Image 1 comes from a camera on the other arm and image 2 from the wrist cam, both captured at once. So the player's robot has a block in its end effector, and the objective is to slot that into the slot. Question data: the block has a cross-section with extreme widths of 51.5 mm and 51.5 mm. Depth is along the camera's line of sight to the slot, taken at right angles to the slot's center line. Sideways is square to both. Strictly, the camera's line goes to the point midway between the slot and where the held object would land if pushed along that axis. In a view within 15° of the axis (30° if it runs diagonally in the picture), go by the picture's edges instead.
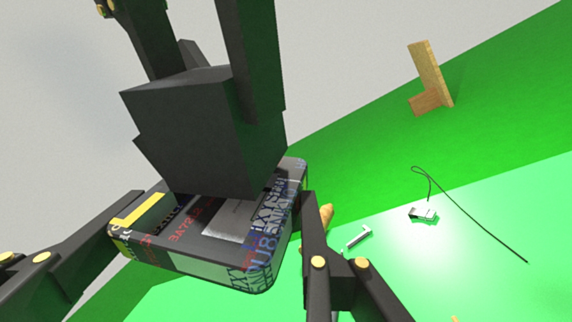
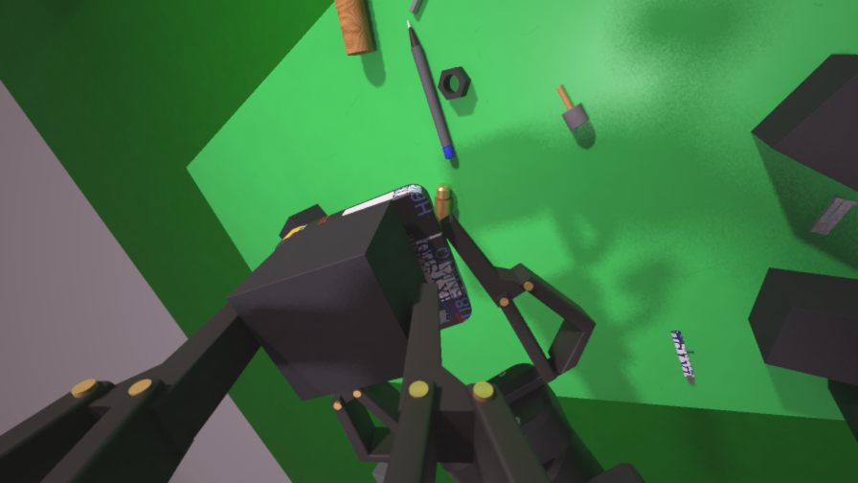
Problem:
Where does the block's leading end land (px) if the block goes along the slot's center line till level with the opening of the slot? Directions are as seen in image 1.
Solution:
[235, 171]
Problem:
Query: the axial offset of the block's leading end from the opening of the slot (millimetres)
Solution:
2.4
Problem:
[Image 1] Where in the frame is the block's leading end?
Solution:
[234, 168]
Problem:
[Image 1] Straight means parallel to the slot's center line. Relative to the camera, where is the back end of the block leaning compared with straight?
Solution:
Away from the camera
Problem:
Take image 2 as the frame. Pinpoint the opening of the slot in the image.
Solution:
[383, 297]
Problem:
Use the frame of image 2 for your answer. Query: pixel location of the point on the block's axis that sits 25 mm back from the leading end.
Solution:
[351, 290]
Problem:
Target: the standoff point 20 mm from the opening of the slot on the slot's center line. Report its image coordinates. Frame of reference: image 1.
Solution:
[202, 165]
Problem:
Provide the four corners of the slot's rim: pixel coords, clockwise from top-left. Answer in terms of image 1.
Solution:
[125, 228], [199, 163], [280, 173], [235, 256]
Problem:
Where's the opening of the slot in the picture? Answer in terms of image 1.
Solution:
[213, 197]
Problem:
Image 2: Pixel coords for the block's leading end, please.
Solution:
[364, 262]
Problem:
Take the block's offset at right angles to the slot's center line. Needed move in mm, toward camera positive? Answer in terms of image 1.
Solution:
18.1 mm
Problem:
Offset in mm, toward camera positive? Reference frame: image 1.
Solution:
-18.1 mm
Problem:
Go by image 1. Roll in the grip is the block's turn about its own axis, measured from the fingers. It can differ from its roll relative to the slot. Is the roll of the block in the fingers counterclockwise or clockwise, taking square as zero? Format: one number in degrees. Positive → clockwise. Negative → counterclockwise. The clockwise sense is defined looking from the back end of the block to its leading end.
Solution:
-18
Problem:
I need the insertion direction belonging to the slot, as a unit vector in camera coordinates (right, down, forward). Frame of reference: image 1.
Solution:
[0.06, 0.84, 0.53]
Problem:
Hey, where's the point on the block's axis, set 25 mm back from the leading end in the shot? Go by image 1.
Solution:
[222, 130]
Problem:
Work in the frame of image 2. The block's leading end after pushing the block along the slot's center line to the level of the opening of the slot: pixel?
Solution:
[365, 259]
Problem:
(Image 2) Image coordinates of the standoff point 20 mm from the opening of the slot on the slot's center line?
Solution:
[379, 320]
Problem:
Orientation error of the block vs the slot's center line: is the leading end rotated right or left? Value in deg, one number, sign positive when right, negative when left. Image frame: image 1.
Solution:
4
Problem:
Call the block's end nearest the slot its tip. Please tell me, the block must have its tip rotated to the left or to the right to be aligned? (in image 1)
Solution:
To the left.
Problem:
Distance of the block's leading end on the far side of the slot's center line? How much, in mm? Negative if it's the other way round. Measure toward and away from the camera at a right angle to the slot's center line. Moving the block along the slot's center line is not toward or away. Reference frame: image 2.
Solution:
-19.4
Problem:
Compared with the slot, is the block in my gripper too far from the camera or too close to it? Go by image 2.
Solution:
It's too close to the camera.
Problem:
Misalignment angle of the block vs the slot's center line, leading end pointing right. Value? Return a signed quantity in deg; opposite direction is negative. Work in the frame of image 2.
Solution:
4
